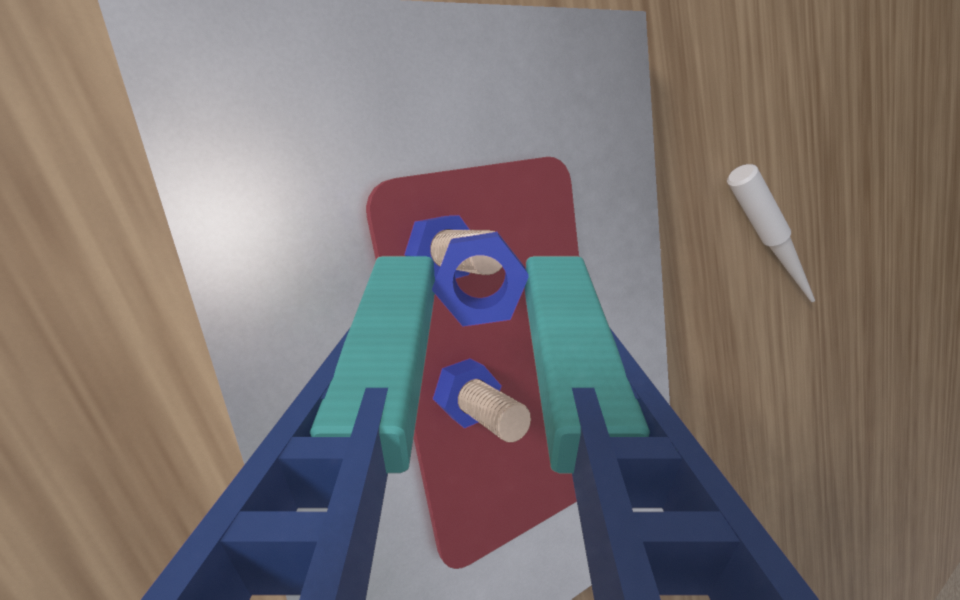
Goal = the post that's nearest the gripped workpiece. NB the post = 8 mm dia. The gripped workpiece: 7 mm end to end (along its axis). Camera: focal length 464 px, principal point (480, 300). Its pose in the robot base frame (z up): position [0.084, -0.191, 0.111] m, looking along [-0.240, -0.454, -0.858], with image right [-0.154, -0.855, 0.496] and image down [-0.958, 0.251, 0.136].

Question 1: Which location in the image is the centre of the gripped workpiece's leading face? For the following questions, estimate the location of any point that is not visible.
(480, 273)
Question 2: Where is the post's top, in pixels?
(489, 253)
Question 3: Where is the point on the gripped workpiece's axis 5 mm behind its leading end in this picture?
(480, 280)
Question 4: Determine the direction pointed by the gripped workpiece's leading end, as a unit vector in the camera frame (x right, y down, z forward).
[0.00, -0.26, 0.97]
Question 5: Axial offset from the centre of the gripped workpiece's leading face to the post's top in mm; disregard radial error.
5.2 mm
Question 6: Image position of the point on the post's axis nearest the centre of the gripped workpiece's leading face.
(505, 254)
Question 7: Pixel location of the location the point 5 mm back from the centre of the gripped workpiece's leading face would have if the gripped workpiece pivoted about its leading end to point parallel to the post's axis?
(496, 276)
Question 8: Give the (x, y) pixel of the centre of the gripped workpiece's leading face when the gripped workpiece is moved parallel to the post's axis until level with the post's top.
(465, 270)
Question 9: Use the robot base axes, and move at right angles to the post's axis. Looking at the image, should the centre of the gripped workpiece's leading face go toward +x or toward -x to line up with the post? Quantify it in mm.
+x, 2.1 mm
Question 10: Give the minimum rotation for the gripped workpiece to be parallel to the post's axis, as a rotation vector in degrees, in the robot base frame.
[30, 1, 0]
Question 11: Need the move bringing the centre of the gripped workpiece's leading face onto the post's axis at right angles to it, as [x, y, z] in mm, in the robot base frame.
[2.1, -5.3, 0.0]
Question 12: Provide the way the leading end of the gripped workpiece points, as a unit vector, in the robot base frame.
[0.01, -0.50, -0.86]
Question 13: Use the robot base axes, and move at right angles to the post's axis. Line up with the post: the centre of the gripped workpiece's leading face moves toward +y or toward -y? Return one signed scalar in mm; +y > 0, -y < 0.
-5.3
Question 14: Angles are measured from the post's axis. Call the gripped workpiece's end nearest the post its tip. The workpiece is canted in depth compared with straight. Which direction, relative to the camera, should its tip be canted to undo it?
Toward the camera
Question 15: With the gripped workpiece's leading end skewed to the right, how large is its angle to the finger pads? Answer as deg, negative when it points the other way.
0
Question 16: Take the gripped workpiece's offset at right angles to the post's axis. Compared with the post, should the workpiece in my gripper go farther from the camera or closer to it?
It should go farther from the camera.
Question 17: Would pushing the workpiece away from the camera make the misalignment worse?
No
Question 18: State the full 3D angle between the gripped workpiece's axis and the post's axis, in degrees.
30°
